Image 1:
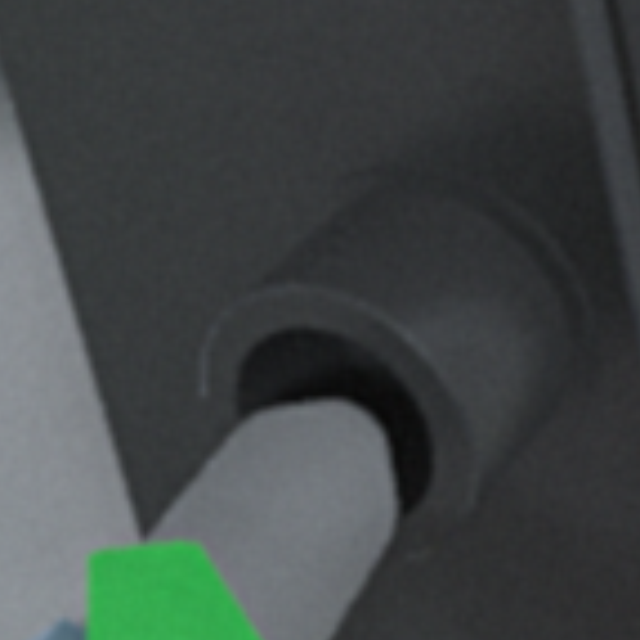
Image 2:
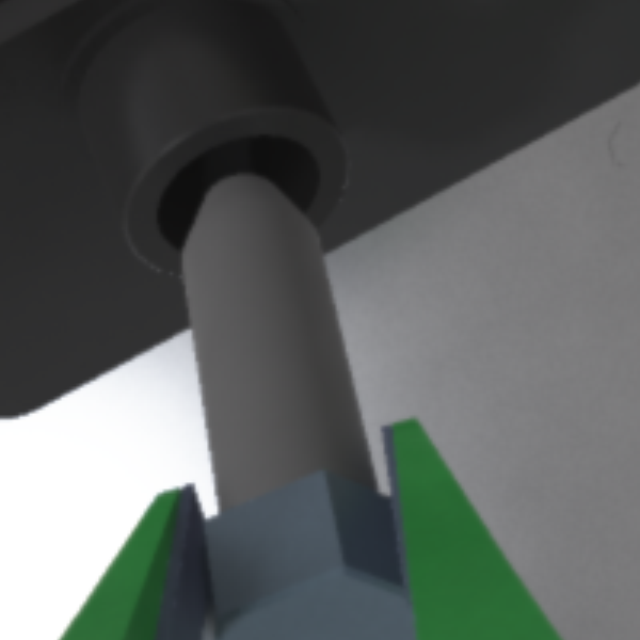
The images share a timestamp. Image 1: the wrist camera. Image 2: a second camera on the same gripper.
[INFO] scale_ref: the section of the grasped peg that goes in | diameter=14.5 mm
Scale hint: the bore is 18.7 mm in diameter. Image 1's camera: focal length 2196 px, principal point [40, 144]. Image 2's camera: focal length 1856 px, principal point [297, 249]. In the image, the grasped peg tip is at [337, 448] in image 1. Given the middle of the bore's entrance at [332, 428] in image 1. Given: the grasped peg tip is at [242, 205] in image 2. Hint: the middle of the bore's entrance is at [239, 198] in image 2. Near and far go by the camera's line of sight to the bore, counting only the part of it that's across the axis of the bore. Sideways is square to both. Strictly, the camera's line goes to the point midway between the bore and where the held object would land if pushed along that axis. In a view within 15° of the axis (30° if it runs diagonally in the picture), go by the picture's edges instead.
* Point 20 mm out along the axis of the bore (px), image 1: [204, 560]
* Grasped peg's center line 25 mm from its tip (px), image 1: [235, 591]
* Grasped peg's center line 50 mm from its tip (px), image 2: [309, 558]
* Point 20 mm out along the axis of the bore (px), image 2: [301, 335]
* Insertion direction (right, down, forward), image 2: [-0.34, -0.72, 0.61]
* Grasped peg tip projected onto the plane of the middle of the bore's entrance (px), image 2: [233, 187]
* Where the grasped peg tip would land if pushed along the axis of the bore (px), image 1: [353, 431]
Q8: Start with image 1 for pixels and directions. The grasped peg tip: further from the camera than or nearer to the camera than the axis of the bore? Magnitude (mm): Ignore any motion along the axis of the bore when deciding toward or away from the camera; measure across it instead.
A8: Nearer, 1.4 mm
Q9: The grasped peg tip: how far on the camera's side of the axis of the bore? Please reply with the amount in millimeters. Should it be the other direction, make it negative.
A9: +1.4
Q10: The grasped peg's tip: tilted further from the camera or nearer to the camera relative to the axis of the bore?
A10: Further
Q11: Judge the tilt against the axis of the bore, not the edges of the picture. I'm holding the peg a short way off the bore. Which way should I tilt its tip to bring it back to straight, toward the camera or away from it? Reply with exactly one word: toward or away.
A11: toward
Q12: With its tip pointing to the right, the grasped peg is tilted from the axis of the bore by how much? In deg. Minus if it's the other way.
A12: -4
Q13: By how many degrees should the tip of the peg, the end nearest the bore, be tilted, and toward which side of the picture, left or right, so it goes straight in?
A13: 4° to the right
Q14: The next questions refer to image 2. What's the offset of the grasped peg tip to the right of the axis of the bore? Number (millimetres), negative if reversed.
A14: -0.1
